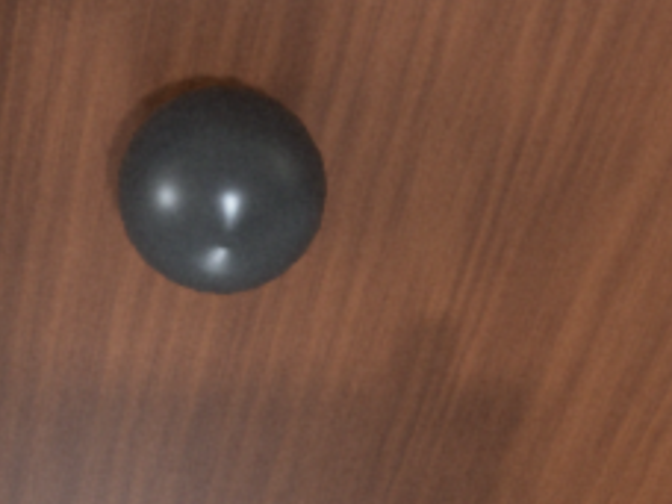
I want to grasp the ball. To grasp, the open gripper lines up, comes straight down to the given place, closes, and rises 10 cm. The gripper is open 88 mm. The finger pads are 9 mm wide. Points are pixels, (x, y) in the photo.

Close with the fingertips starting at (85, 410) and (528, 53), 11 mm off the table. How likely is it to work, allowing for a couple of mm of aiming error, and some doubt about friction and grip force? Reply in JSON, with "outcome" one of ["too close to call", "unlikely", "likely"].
{"outcome": "unlikely"}
